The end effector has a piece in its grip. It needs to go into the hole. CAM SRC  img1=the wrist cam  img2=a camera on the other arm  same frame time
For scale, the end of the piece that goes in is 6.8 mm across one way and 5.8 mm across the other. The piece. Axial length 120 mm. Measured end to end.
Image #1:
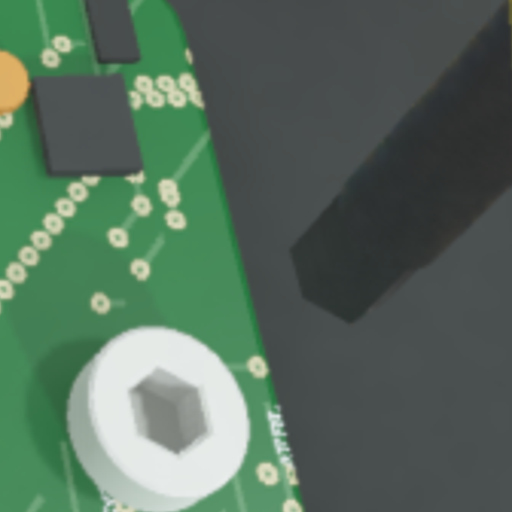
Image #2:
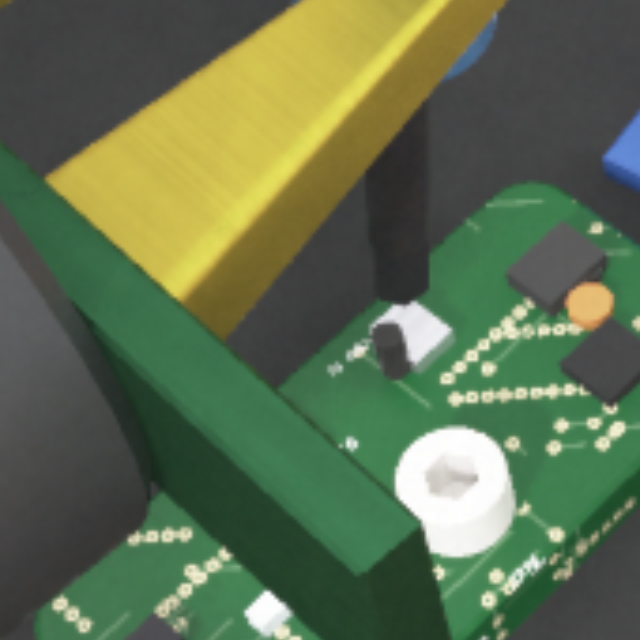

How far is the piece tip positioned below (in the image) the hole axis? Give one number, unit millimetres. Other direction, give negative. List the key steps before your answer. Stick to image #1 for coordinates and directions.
Leading end at [335, 277], hole at [168, 409]
Gap along the axis ≈ 43.9 mm
Pushed straight in, it lands at [174, 405]
Its miss has a component of 3.2 px toward the top of the picture
Scale that way ≈ 12.52 px/mm
Offset = 3.2 / 12.52 = 0.3 mm
=> -0.3
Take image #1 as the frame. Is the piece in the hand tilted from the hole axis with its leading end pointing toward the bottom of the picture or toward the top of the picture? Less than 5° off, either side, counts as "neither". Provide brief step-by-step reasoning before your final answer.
Leading end at [335, 277]
20 mm back along its center line: [454, 152]
If it were straight, that would be at [440, 193]
The difference has a component of 43.1 px toward the top of the picture
At about 17.13 px/mm, that's 43.1 / 17.13 = 2.5 mm
Its rear end leans asin(2.5 / 20) = 7° that way, so its leading end points toward the bottom of the picture
=> down
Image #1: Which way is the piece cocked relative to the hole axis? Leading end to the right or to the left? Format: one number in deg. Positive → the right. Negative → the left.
-5
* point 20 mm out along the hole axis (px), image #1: [231, 358]
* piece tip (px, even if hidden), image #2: [399, 284]
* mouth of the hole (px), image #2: [450, 473]
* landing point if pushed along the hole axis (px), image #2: [455, 475]
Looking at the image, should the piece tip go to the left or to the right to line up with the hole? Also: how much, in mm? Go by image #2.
left, 0.5 mm
